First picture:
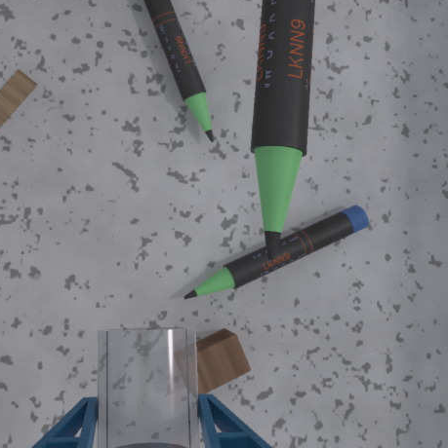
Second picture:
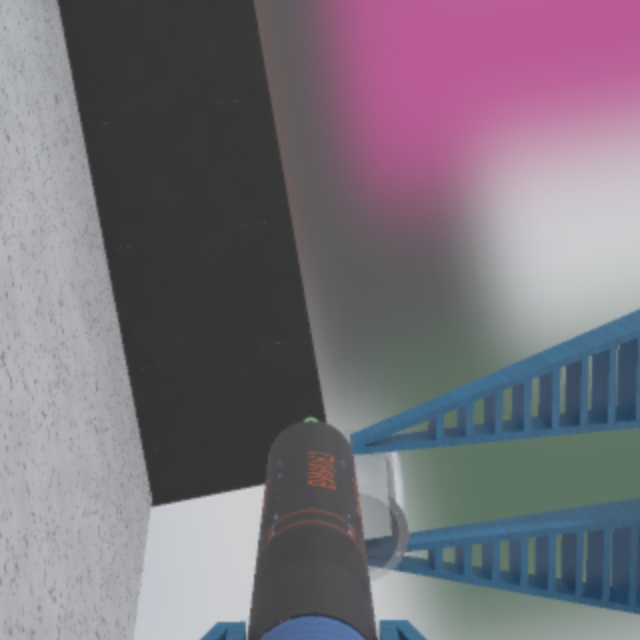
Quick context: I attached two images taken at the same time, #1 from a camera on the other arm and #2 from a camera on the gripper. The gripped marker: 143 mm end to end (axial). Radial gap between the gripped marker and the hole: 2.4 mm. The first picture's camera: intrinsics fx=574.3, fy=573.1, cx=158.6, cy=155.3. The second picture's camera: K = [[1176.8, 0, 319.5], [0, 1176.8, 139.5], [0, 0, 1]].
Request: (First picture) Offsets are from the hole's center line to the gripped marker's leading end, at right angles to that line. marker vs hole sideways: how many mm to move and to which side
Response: 37.3 mm, left
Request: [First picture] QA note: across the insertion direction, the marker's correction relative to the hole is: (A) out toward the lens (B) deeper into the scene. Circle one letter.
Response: A
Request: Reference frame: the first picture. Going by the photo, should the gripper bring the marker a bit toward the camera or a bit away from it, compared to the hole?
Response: A bit toward the camera, 14.7 mm.
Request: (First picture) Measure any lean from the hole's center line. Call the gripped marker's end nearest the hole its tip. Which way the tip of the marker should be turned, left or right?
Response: It should be turned to the right.
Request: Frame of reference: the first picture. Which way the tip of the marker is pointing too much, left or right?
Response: It points too much to the left.
